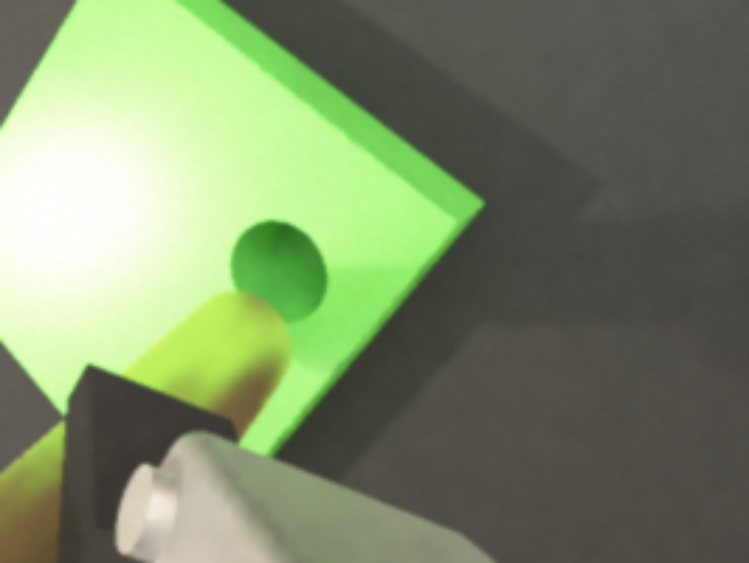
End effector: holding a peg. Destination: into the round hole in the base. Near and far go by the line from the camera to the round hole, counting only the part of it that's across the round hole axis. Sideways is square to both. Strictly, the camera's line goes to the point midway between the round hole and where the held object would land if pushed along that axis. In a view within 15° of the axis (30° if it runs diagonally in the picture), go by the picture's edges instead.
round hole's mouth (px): (277, 271)
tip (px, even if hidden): (242, 340)
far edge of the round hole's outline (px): (238, 295)
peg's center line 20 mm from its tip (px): (196, 391)
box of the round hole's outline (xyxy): [230, 220, 327, 323]
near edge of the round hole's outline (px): (318, 246)
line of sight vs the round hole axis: 25°
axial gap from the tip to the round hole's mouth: 10 mm
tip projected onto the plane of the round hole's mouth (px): (267, 324)
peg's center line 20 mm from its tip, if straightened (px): (181, 380)
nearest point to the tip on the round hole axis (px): (253, 284)
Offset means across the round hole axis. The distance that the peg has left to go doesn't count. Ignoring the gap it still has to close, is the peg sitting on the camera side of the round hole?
No
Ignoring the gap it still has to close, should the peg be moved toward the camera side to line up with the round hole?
Yes
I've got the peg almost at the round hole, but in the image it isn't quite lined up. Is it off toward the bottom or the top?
bottom
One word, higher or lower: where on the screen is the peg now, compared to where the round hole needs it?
lower
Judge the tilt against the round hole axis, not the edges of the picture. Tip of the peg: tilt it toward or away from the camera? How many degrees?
Toward, 4°
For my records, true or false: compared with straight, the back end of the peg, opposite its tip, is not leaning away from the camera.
True
